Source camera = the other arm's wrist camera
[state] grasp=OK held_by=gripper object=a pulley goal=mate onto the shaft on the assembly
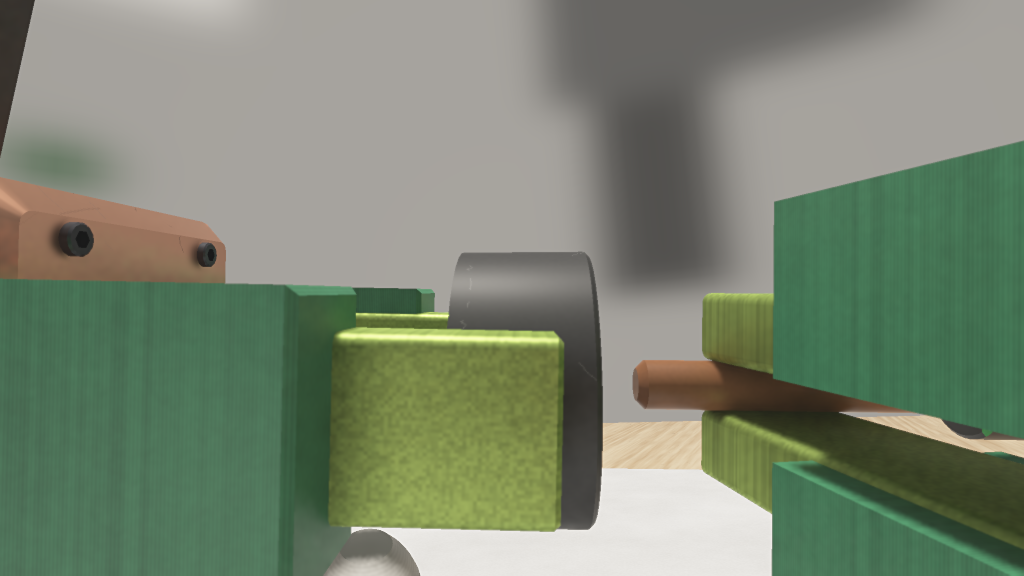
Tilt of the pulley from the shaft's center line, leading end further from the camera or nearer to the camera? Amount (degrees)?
1° nearer
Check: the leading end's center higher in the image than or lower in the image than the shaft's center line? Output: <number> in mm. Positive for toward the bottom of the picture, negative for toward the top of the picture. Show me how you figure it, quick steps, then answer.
Leading end at (587, 385), shaft at (635, 384)
Gap along the axis ≈ 7.5 mm
Pushed straight on, it lands at (632, 385)
Its miss has a component of 1.5 px toward the bottom of the picture
Scale that way ≈ 6.06 px/mm
Offset = 1.5 / 6.06 = 0.2 mm
Answer: 0.2
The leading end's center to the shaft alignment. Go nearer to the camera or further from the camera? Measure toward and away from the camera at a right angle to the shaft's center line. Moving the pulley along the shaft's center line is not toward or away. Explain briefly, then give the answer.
Leading end at (587, 385), shaft at (635, 384)
Gap along the axis ≈ 7.5 mm
Pushed straight on, it lands at (632, 385)
Its miss has a component of 3.1 px further from the camera
Scale that way ≈ 1.12 px/mm
Offset = 3.1 / 1.12 = 2.8 mm
Answer: nearer
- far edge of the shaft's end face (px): (632, 384)
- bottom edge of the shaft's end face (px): (635, 400)
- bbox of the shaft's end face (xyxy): [632, 368, 638, 400]
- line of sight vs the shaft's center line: 79°
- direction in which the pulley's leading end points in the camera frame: [1.00, -0.01, -0.04]
